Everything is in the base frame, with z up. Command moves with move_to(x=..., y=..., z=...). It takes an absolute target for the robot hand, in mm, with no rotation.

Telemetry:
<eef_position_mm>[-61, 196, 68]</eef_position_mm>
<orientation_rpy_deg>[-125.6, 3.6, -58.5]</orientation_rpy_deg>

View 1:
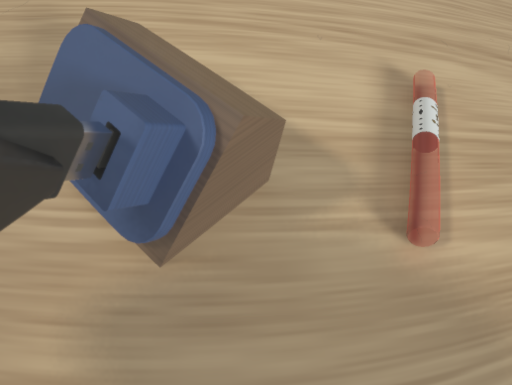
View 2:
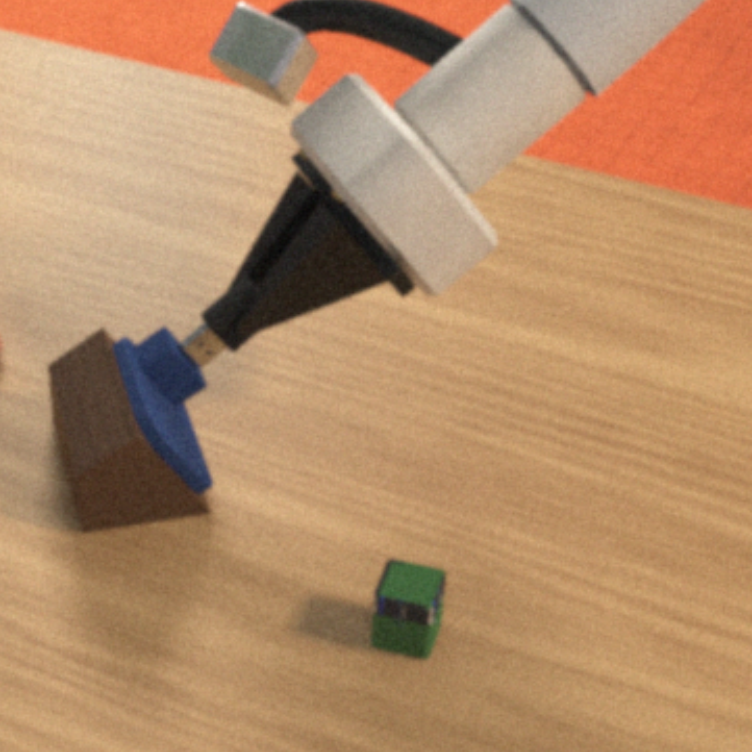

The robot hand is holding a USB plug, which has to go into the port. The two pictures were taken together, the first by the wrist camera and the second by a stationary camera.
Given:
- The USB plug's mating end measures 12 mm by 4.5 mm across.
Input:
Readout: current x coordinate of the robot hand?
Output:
-61 mm
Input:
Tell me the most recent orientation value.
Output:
[-125.6, 3.6, -58.5]
